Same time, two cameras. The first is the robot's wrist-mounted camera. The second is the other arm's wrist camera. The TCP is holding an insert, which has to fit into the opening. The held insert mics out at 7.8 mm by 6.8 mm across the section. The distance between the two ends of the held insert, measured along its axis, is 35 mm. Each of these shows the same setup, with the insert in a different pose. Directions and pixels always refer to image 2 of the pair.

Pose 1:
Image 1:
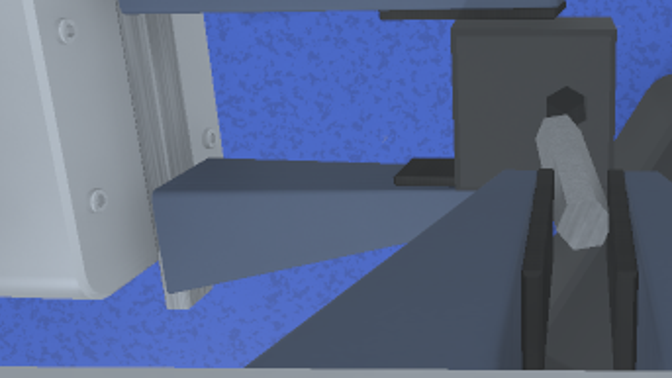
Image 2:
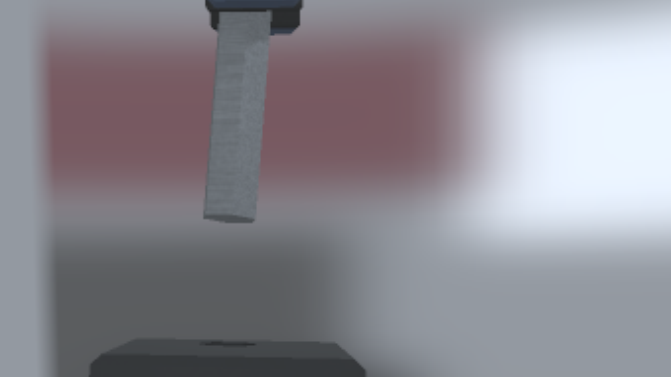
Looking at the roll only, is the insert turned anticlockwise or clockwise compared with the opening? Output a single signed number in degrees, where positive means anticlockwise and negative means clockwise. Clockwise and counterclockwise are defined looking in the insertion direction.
-22

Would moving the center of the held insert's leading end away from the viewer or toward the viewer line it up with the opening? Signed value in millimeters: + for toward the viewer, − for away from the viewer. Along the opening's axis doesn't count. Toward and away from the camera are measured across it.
-1.8
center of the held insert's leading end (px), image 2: (229, 218)
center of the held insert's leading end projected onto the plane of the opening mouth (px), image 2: (226, 344)

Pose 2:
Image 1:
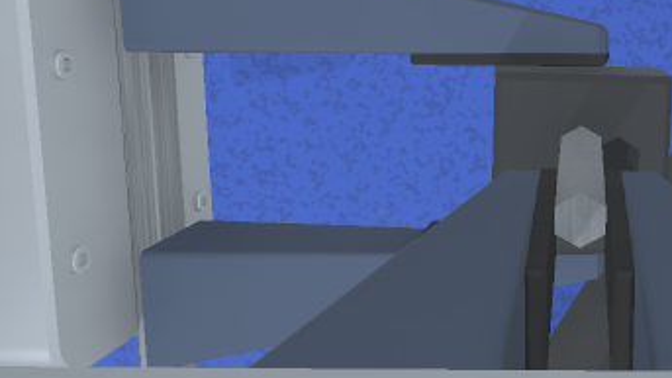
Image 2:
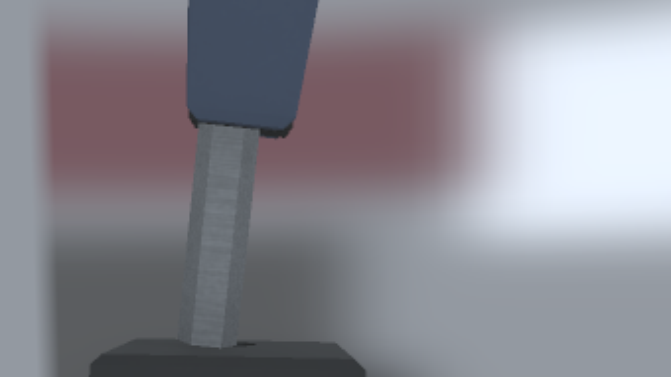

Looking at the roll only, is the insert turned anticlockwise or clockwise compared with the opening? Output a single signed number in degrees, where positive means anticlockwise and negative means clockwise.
2

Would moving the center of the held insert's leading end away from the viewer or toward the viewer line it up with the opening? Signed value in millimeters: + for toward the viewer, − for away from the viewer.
-6.3
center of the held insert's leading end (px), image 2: (206, 342)
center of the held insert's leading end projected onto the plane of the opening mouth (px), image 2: (206, 347)

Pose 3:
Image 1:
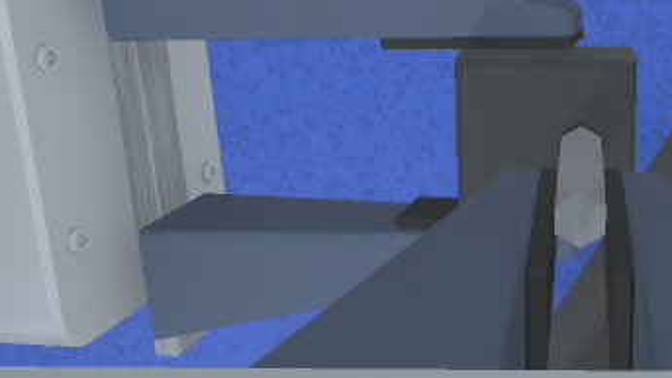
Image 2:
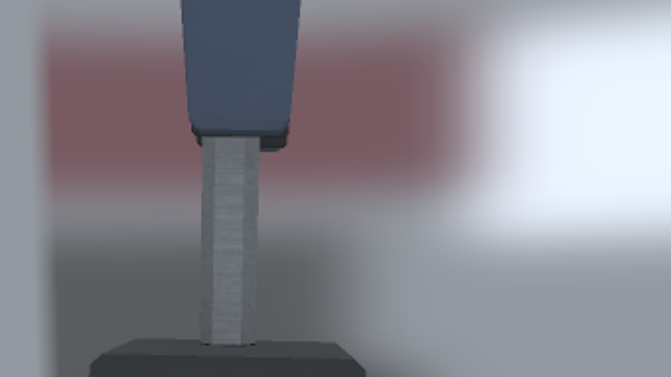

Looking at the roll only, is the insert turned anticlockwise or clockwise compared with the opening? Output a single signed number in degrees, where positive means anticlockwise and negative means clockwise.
0

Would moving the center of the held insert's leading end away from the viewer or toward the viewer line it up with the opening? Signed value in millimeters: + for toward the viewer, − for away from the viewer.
0.0
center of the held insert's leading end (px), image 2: (227, 342)
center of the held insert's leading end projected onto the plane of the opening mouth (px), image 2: (227, 343)
